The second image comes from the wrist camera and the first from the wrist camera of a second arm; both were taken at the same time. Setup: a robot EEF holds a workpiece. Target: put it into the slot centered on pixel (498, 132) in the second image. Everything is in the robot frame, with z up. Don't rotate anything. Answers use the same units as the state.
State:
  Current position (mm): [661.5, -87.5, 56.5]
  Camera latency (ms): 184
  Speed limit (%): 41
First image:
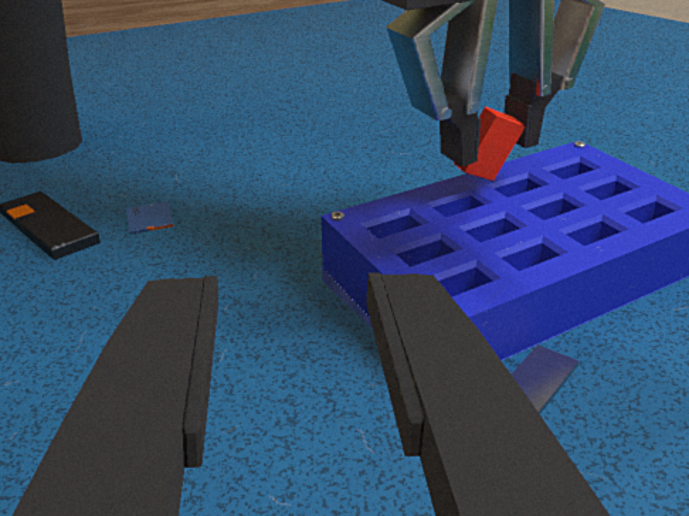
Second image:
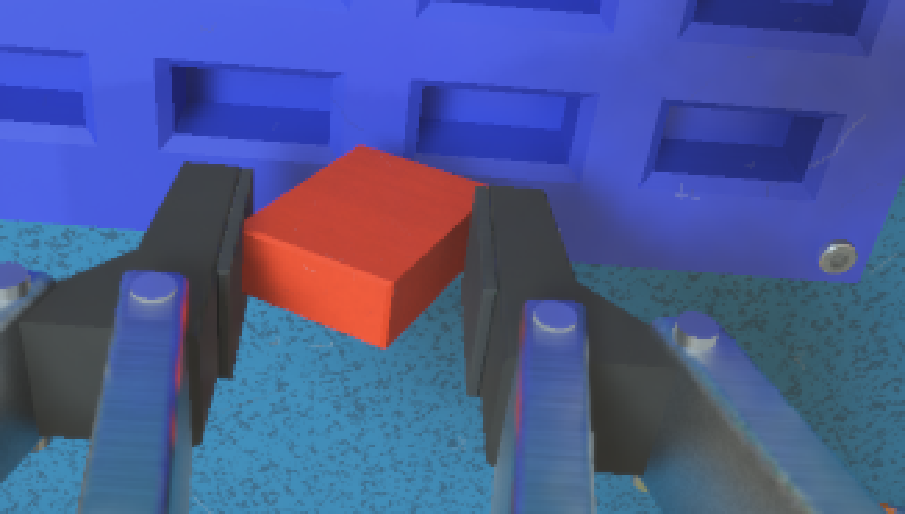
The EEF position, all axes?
[661.5, -87.5, 56.5]
